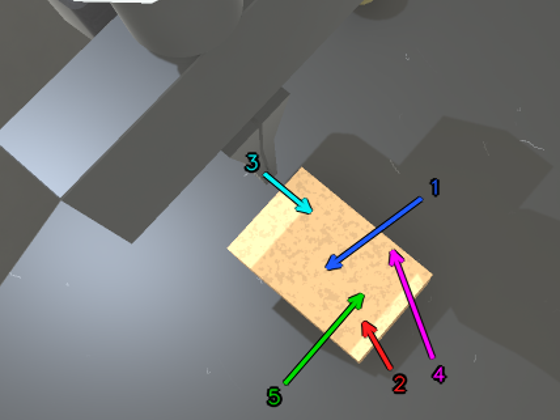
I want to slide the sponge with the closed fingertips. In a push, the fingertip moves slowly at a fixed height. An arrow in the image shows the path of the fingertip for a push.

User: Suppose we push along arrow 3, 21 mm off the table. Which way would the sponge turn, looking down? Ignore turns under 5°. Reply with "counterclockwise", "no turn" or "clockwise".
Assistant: clockwise
